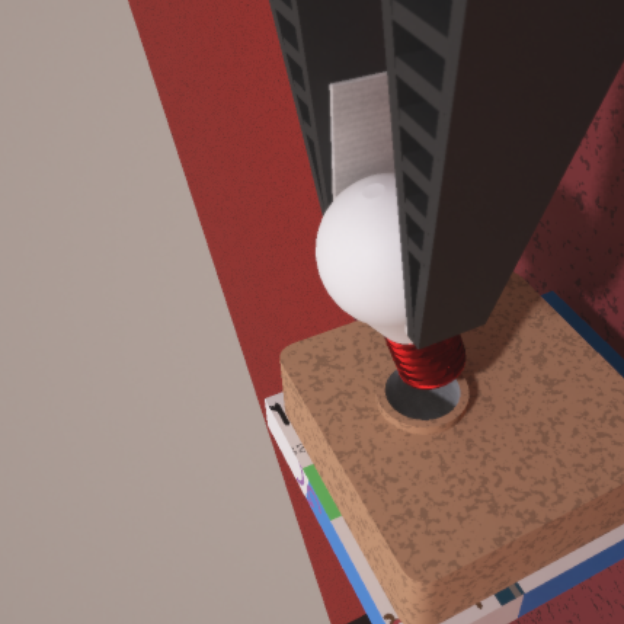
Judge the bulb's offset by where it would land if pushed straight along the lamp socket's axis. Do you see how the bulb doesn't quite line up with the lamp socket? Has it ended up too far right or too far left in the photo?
It's ended up too far right.
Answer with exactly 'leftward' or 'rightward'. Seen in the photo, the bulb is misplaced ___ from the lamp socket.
rightward
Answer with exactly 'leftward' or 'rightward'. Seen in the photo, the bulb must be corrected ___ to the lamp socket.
leftward
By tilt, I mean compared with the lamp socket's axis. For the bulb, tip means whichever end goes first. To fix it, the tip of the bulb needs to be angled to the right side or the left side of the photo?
It needs to be angled to the left side.
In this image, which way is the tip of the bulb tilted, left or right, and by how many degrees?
Right, 16 degrees
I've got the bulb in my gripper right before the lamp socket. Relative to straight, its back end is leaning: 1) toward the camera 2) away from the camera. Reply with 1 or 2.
1
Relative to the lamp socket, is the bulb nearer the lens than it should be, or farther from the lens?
Farther
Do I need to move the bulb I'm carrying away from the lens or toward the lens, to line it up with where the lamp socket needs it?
I need to move it toward the lens.
